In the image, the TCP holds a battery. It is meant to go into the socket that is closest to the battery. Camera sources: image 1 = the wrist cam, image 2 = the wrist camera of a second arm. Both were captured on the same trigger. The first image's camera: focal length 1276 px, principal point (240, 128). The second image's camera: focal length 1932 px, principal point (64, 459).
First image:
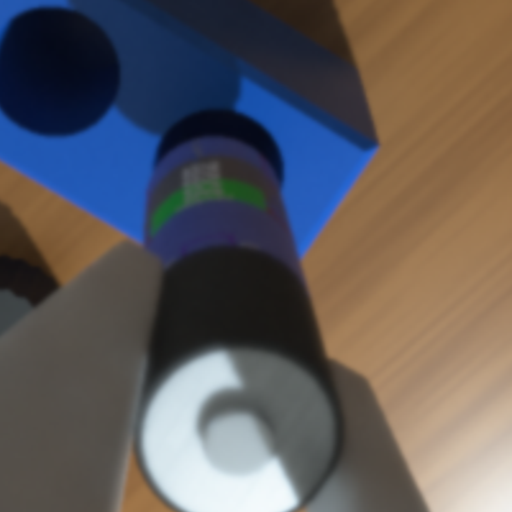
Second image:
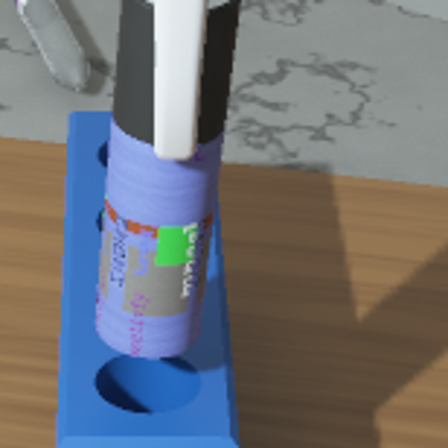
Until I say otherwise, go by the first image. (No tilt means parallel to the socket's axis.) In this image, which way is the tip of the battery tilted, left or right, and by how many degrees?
Left, 4 degrees
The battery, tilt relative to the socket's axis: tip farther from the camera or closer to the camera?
Farther
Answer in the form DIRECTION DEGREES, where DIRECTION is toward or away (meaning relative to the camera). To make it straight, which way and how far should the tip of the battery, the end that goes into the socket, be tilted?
toward 2
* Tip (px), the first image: (213, 201)
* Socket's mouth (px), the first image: (218, 172)
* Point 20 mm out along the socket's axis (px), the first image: (212, 221)
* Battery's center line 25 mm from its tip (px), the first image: (220, 268)
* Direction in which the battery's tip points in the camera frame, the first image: [-0.05, -0.26, 0.96]
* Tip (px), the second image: (147, 327)
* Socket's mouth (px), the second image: (148, 381)
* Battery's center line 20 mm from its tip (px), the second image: (157, 231)
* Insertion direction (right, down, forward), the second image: [0.01, 0.79, 0.61]
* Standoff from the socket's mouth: 11.5 mm
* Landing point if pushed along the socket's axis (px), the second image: (146, 381)
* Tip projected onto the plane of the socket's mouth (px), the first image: (216, 174)
